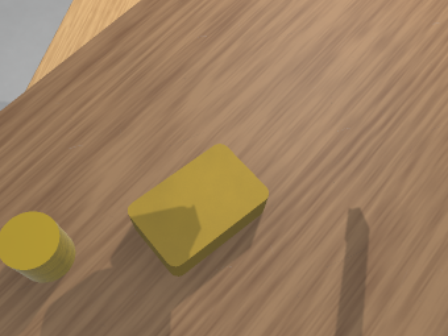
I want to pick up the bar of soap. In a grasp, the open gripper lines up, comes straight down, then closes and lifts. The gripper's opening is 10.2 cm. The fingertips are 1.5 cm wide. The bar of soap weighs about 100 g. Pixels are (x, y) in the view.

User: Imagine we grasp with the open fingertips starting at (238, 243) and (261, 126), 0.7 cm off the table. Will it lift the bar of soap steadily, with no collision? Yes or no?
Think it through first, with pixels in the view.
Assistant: Way in: clear.
The fingers overlap it by 1.9 cm from their tips.
They meet a corner or a slope.
That's too steep for friction to hold.
Answer: No
